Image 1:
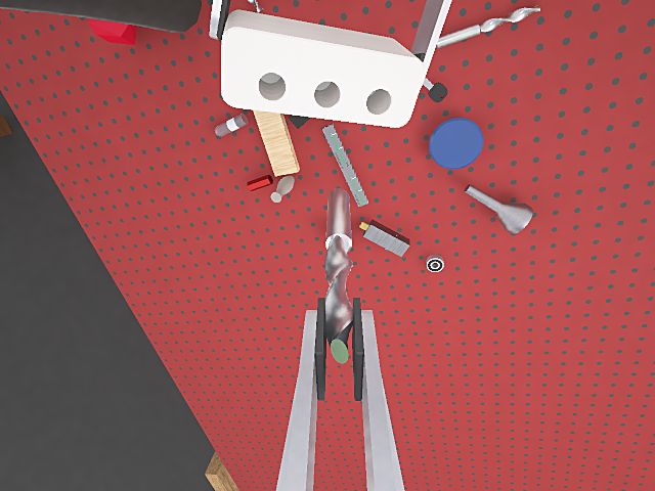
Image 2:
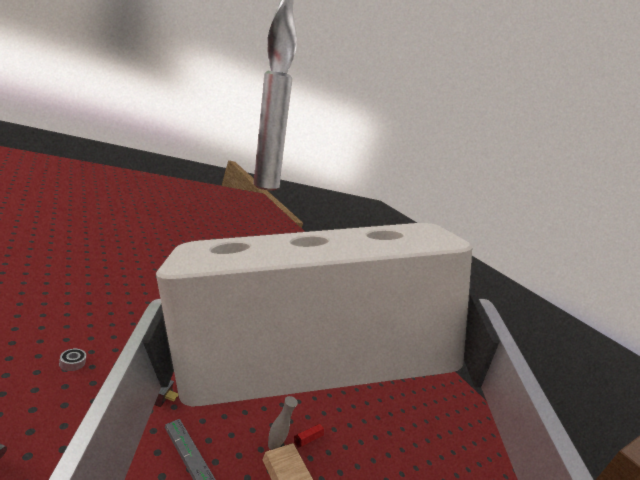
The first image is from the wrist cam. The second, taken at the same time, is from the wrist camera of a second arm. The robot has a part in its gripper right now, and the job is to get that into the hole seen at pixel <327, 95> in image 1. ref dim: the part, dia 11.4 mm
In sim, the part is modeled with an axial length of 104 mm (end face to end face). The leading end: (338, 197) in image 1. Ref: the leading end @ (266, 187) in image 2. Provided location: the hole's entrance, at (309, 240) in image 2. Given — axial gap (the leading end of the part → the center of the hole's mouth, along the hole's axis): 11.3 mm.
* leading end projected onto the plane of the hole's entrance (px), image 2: (268, 212)

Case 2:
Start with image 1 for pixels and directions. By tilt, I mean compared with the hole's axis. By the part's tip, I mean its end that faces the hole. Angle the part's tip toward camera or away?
toward

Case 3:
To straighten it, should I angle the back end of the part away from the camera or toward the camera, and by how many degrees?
Away from the camera, 10 degrees
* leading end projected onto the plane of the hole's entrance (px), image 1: (335, 185)
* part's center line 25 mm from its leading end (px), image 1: (338, 220)
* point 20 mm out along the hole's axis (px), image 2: (306, 179)

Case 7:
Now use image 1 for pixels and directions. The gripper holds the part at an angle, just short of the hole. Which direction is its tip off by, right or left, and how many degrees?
Right, 7 degrees

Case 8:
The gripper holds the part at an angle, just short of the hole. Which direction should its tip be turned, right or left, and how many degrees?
Left, 7 degrees

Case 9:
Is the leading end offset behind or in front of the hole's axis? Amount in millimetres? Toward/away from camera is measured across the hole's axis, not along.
48 mm behind

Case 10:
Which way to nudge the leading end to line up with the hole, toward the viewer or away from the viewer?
toward
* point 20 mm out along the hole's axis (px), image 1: (334, 111)
